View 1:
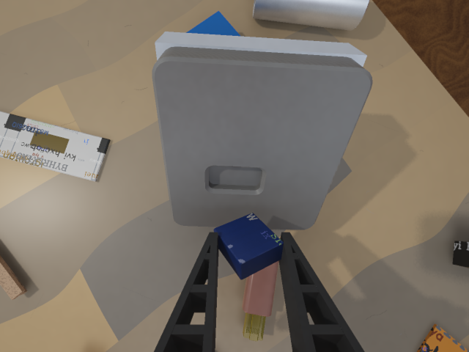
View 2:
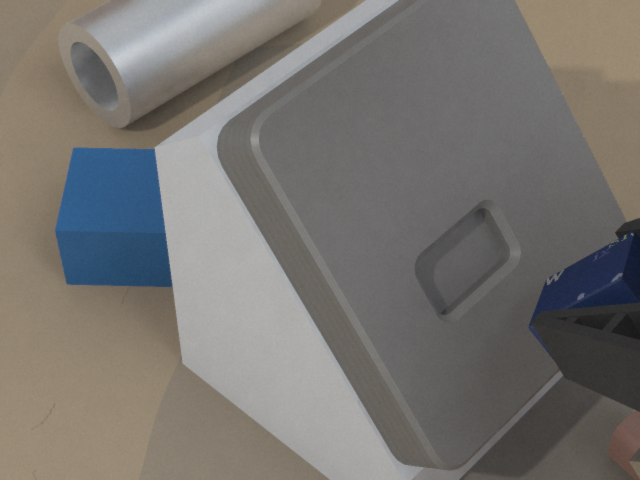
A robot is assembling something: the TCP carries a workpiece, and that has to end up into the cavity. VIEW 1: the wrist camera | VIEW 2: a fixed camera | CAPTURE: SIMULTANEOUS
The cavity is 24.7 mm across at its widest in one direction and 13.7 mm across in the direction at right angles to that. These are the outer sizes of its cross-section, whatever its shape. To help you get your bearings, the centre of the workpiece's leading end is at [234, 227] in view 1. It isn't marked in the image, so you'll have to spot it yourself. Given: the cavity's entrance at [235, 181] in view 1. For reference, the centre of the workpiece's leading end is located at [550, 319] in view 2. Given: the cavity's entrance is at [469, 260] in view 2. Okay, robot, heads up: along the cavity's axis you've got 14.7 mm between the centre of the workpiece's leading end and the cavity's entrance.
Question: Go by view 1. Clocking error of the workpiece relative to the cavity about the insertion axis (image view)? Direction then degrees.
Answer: CCW 3 deg

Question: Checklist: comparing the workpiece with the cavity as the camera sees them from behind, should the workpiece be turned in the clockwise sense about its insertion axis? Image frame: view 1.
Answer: Yes

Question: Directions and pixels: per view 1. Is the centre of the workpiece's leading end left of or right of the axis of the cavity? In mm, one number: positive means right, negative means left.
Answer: -1

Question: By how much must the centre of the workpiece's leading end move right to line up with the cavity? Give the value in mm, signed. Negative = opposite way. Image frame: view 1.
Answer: 1

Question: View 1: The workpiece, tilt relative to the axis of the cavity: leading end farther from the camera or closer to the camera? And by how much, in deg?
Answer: Farther, 9°

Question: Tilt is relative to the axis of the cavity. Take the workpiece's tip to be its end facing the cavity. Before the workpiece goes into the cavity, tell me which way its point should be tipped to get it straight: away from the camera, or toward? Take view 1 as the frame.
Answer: Toward

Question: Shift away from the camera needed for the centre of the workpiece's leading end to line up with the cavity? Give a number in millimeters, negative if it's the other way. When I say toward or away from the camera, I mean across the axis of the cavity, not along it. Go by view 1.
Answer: -16

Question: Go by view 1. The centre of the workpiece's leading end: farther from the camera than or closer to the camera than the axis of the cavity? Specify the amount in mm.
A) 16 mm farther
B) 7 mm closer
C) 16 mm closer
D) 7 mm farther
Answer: A

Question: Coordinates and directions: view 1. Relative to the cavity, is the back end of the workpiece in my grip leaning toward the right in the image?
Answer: Yes

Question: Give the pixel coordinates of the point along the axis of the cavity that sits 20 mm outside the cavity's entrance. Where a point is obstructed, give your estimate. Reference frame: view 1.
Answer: [235, 213]

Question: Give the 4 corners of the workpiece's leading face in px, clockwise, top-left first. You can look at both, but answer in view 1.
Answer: [213, 228], [253, 211], [252, 227], [214, 244]

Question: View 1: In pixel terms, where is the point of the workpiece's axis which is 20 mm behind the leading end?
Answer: [259, 256]

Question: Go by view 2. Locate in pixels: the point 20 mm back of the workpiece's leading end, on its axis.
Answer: [630, 277]

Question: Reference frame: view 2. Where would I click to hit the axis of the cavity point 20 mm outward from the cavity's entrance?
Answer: [532, 255]

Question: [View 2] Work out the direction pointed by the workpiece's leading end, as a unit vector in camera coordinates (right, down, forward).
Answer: [-0.72, 0.46, 0.52]

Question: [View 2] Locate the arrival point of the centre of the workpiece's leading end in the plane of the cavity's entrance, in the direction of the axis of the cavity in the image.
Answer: [504, 320]

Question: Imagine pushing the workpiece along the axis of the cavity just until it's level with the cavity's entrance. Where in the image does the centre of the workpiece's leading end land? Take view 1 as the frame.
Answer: [233, 205]

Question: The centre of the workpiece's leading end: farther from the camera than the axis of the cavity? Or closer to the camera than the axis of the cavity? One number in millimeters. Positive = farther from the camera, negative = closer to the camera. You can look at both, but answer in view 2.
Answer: 9

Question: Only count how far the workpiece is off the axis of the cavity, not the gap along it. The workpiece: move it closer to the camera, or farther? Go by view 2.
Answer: Closer

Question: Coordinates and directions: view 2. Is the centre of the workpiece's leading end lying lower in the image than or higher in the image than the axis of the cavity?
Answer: Lower
